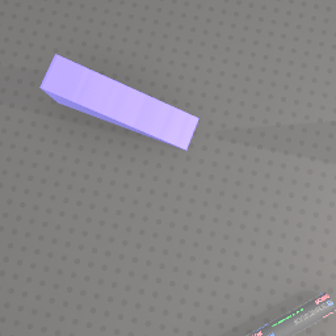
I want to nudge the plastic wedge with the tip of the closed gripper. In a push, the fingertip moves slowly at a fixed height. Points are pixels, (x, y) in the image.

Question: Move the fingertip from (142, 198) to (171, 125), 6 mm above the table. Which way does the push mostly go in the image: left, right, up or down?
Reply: up

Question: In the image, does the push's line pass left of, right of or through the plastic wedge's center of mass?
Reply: Right of it

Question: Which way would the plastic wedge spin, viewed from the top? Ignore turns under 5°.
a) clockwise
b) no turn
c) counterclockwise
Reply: c
